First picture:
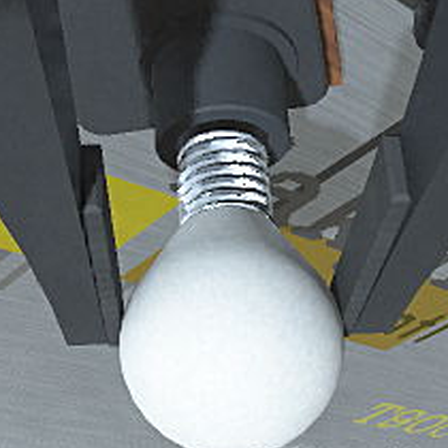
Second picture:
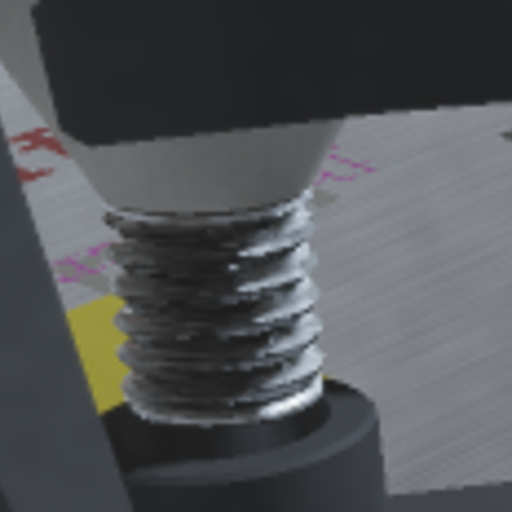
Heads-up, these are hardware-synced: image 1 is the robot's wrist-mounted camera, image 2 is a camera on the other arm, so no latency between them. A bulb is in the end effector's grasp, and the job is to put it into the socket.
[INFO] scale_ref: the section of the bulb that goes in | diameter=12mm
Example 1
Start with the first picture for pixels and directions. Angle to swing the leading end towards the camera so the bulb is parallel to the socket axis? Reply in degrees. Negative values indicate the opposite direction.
4
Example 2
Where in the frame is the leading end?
(222, 155)
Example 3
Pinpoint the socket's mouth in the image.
(223, 146)
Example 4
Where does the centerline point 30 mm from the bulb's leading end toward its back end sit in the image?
(232, 364)
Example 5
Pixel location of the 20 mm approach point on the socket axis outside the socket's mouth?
(231, 283)
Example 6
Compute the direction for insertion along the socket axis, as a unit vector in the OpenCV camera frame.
[-0.01, -0.93, 0.36]
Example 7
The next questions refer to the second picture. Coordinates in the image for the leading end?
(224, 396)
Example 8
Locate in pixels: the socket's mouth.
(225, 422)
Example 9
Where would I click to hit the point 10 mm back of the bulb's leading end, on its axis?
(208, 221)
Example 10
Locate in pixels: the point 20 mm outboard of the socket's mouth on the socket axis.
(168, 61)
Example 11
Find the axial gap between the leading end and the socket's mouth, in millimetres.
1.4 mm
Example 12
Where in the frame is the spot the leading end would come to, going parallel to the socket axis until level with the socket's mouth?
(228, 420)
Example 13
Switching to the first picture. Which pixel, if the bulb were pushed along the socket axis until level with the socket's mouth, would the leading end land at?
(221, 145)
